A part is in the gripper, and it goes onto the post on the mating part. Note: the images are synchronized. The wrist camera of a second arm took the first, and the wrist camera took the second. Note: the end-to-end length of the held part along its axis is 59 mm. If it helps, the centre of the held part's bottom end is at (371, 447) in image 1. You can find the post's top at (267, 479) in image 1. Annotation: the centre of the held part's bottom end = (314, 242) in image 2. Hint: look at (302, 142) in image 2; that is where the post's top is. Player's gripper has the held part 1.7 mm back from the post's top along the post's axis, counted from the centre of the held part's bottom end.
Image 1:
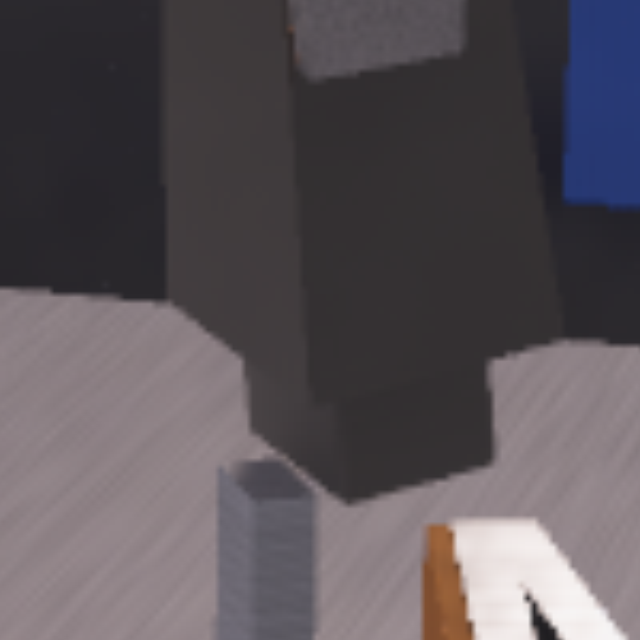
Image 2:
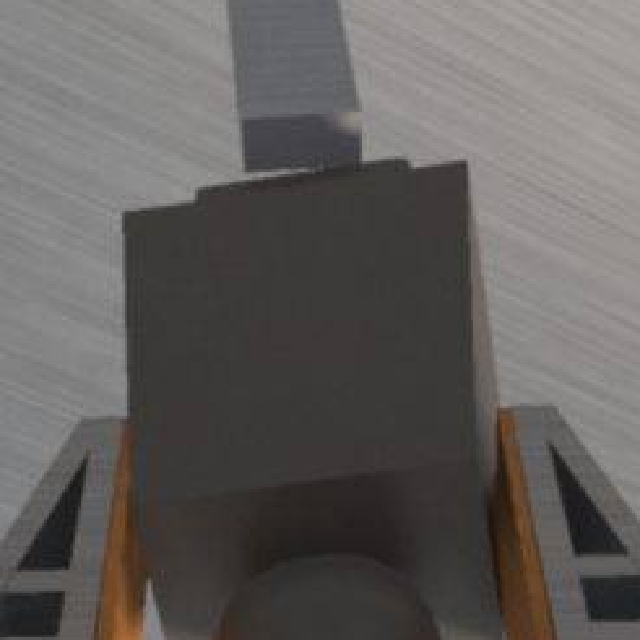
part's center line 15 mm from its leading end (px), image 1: (355, 265)
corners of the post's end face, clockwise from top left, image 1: (217, 462), (280, 457), (317, 496), (253, 501)
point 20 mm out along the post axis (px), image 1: (270, 225)
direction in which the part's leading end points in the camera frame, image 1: [0.11, 0.92, 0.37]
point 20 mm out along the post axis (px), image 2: (325, 293)
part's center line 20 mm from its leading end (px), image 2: (318, 373)
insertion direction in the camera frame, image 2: [-0.08, -0.60, 0.80]
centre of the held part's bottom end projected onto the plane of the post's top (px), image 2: (312, 230)
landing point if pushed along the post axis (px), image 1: (370, 467)

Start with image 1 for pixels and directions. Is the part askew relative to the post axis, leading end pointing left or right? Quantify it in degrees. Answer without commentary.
right, 6 deg

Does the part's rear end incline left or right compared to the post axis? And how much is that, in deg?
left, 6 deg

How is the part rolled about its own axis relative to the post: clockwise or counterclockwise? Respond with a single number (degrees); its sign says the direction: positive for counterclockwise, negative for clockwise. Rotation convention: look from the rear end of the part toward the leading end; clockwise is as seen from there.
+8

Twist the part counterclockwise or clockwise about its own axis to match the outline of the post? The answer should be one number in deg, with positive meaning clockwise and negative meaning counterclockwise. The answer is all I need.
+8

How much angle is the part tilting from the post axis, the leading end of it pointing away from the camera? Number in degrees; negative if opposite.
+6

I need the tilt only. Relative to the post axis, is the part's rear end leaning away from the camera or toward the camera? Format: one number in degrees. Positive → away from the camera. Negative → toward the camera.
-6

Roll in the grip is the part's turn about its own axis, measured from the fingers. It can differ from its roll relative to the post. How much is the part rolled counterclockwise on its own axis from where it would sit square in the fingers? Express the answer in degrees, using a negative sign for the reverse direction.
+8

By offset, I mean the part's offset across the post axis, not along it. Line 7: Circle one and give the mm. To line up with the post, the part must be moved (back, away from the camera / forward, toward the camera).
Forward, toward the camera, 3.3 mm

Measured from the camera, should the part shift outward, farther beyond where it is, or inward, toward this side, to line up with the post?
Inward

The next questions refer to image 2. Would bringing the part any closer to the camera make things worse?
No

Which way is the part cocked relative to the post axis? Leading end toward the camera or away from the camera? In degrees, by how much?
away, 8 deg

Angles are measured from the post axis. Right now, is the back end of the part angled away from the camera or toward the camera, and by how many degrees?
Toward the camera, 8 degrees
